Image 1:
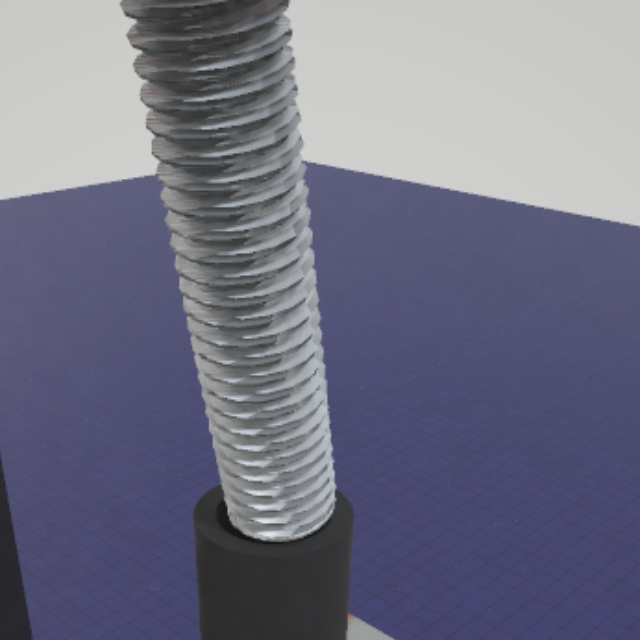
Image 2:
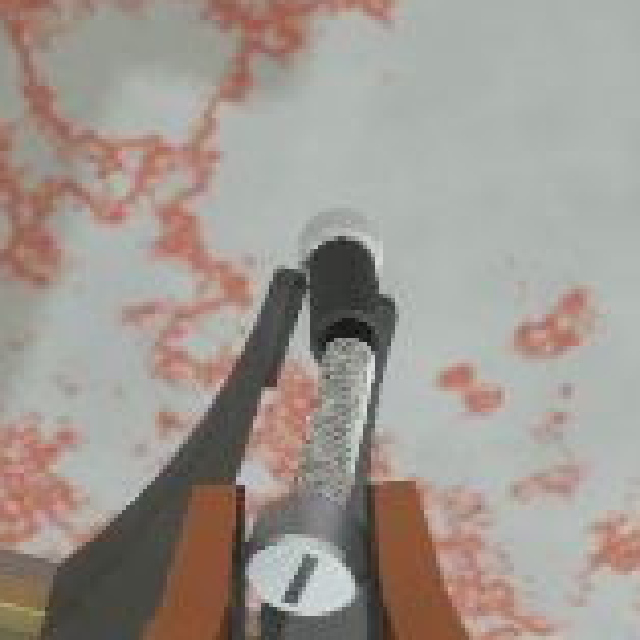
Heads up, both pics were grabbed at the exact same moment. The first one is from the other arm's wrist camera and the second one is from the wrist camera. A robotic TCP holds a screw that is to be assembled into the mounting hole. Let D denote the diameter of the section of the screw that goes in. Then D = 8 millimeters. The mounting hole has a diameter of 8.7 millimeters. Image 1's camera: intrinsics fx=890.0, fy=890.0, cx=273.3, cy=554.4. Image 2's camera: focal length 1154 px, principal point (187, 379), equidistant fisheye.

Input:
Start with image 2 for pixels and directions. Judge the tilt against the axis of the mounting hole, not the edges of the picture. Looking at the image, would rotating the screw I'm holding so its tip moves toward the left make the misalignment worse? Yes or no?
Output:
No

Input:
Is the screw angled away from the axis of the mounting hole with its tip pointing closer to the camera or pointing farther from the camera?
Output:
closer

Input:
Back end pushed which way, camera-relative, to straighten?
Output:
Toward the camera.

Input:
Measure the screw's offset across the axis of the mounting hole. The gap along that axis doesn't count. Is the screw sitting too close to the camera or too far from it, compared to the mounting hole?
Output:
Too far
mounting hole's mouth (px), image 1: (273, 512)
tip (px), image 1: (282, 505)
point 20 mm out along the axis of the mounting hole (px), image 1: (273, 233)
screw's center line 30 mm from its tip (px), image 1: (212, 48)
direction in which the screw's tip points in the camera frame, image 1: [0.12, 0.69, 0.71]
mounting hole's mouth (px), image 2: (348, 343)
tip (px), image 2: (350, 357)
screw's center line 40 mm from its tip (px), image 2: (306, 553)
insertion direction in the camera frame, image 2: [0.08, -0.51, 0.86]
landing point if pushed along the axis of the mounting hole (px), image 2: (349, 352)
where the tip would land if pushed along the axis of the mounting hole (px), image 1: (282, 522)

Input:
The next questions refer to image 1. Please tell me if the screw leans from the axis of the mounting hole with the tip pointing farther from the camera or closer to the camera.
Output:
farther
